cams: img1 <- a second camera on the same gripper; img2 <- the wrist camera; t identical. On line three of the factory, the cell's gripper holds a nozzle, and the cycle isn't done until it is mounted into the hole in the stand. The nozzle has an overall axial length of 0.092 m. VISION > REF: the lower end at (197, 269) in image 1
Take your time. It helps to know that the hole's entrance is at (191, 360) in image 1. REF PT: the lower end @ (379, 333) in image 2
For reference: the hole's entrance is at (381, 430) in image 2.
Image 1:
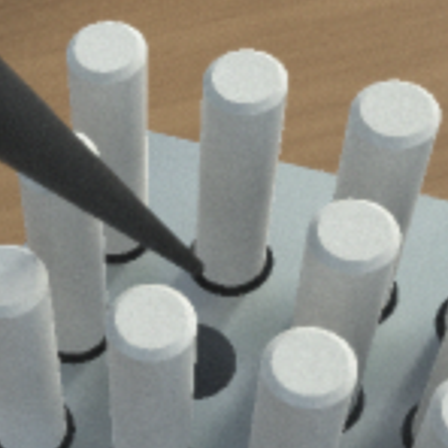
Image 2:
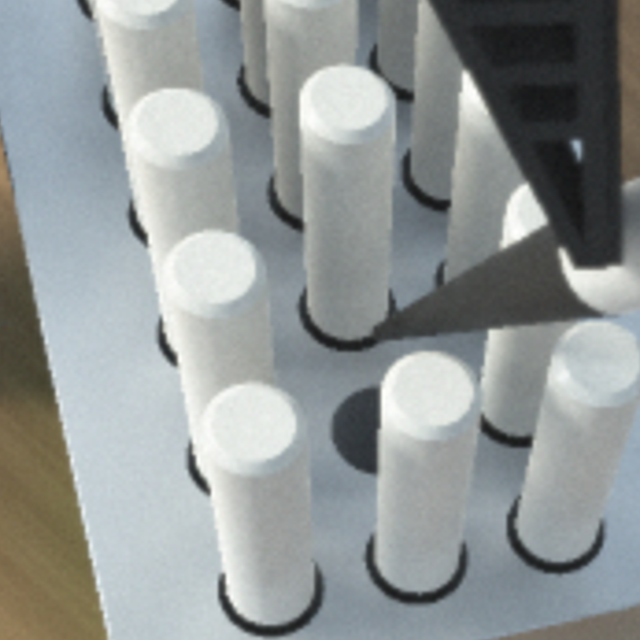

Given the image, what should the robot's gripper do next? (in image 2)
Swing the nozzle's tail end 20° left and 21° farther from the camera, pivoting on its lower end. Then guide it straight in.

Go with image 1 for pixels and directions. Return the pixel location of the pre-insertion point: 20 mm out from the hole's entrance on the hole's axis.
(195, 285)

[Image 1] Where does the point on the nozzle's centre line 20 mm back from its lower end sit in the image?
(113, 203)

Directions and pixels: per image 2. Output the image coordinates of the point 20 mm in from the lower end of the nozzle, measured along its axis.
(453, 308)

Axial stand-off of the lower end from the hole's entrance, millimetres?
22.9 mm

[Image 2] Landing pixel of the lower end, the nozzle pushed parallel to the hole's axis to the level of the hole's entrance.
(376, 431)

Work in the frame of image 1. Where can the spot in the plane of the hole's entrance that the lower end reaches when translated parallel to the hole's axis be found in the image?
(193, 356)

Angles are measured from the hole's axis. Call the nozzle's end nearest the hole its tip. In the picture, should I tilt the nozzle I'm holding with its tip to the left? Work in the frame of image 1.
Yes

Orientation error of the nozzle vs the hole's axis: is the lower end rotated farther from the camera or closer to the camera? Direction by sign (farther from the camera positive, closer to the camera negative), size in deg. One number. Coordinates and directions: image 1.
8

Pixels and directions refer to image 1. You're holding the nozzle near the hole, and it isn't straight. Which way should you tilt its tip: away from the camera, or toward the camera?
toward
